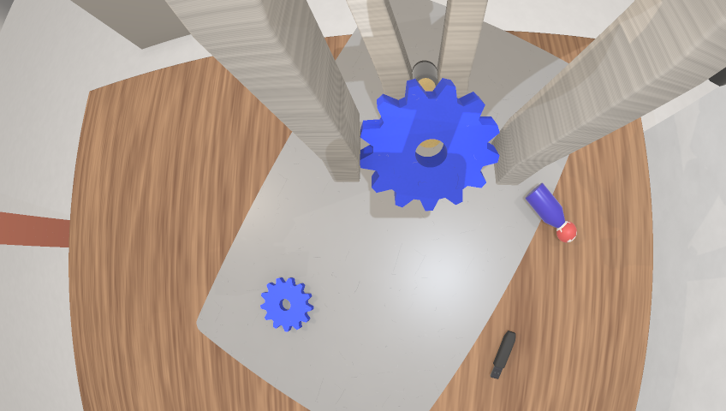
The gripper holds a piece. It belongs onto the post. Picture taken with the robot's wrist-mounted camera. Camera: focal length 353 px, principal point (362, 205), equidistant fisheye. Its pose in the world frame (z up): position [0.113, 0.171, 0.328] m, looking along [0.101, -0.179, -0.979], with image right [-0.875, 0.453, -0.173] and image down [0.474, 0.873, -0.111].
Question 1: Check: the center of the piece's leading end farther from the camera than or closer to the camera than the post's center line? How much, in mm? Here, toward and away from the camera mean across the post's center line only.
Farther, 1.7 mm
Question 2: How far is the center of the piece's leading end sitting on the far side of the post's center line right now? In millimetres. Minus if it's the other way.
1.7
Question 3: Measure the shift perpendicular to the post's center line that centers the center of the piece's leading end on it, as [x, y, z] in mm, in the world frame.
[-0.8, -1.0, 1.2]
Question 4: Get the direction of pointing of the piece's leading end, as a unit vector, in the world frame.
[-0.23, -0.66, -0.71]
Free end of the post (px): (428, 135)
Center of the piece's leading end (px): (428, 143)
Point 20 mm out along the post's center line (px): (429, 160)
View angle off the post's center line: 25.7 deg
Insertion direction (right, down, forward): [0.14, -0.60, 0.79]
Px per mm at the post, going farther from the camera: 2.3
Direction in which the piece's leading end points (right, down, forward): [0.02, -0.61, 0.79]
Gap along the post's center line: 3.4 mm
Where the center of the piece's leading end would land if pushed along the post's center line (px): (428, 139)
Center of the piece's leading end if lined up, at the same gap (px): (428, 139)
